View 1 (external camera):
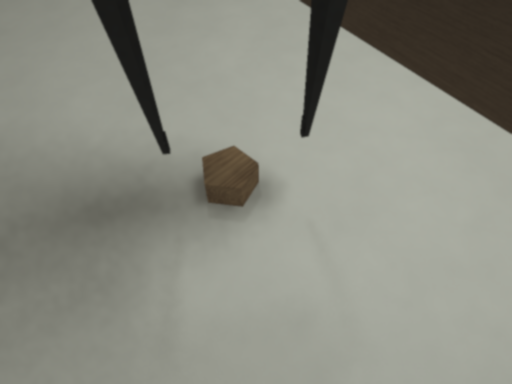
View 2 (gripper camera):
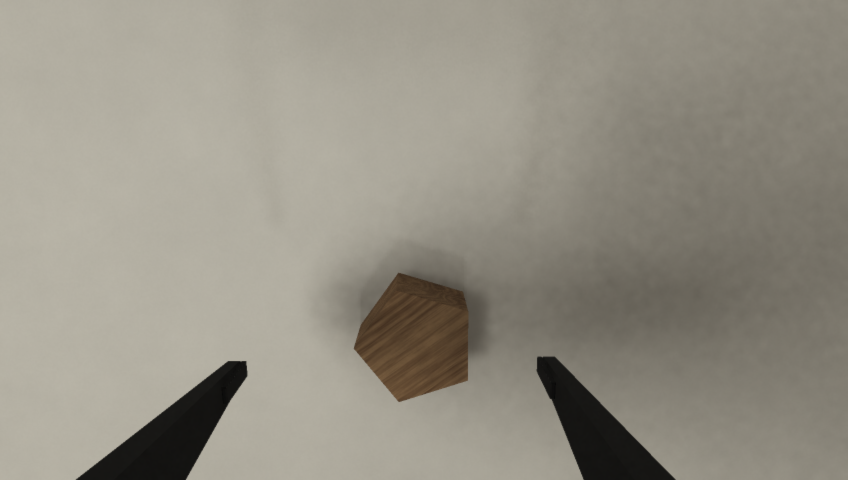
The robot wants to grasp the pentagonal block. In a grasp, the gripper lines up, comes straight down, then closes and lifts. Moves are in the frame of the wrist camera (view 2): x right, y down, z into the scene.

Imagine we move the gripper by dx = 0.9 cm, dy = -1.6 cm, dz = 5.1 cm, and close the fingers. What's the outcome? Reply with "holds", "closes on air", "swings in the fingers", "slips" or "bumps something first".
holds

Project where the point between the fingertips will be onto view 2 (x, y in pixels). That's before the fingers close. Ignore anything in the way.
[421, 299]

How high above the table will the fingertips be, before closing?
0.7 cm
